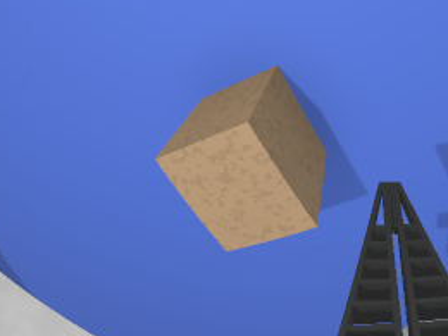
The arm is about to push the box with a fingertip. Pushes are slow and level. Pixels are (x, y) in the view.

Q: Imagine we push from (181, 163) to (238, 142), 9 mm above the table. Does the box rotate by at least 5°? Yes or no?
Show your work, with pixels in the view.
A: In the view, it goes mostly right.
The center of mass is at (250, 156). Projected to the push's height, it's at (260, 133).
The push's line passes through the center of mass.
Pushing right, through the center of mass, slides it with almost no turn.
Answer: No
